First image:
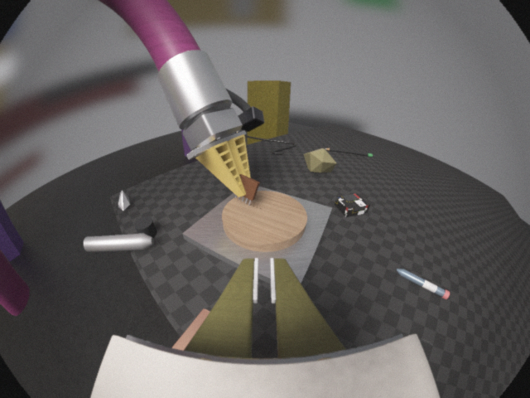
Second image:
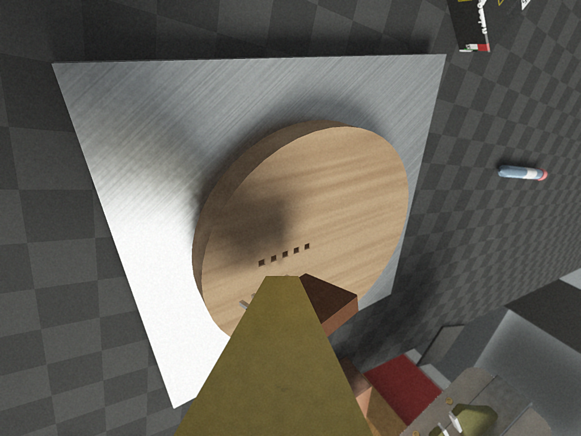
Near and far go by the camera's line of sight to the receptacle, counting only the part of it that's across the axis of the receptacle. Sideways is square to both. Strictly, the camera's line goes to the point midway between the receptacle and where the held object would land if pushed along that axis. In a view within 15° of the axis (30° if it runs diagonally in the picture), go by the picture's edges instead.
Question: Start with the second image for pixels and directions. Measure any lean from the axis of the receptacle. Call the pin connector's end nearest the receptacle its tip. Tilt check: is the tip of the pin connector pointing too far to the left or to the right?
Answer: left
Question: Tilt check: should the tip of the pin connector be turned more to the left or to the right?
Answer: right
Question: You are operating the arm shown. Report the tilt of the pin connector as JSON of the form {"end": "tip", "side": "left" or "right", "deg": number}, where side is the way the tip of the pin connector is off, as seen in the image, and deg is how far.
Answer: {"end": "tip", "side": "left", "deg": 17}
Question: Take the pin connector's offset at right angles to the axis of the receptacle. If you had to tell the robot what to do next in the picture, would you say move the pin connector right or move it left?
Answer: I'd say move it right.
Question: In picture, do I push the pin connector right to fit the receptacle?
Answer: Yes
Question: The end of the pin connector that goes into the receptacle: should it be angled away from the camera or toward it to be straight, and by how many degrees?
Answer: Toward the camera, 7°
